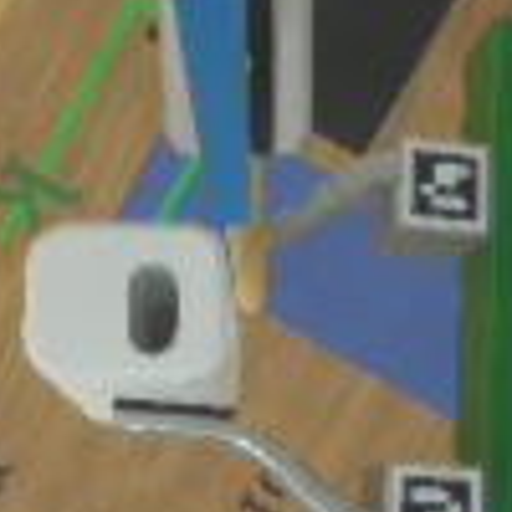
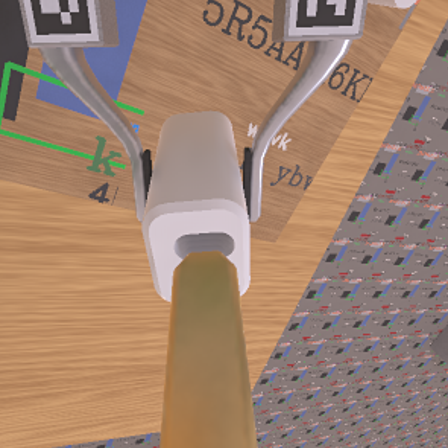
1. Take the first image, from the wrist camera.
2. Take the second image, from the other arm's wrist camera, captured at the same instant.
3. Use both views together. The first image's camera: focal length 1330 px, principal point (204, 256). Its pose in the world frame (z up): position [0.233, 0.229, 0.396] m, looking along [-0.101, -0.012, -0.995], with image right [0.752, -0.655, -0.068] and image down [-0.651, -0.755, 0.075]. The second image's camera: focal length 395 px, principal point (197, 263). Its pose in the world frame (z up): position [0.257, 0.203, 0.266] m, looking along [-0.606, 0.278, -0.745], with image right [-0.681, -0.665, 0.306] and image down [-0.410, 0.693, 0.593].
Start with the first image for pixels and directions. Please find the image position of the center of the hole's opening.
(152, 308)
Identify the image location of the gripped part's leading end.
(250, 281)
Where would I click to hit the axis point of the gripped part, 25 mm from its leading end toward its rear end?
(246, 235)
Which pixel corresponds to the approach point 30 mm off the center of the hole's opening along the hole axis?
(132, 263)
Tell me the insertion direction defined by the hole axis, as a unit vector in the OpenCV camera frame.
[0.05, 0.24, 0.97]
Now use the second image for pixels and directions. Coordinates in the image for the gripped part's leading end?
(204, 256)
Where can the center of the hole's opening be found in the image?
(204, 246)
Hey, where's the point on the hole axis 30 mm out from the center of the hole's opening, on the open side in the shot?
(206, 348)
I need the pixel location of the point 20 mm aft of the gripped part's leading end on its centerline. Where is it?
(206, 355)
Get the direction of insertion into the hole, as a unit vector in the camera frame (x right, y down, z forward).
[0.00, -0.63, 0.78]
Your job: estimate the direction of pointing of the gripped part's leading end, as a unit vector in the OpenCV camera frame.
[0.00, -0.63, 0.78]
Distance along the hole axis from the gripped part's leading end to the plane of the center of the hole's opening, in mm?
23 mm
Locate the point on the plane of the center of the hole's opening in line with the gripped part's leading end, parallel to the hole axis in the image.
(203, 188)
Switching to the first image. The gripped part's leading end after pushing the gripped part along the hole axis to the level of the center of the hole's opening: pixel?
(253, 315)
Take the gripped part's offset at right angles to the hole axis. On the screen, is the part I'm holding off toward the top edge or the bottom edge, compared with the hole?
bottom
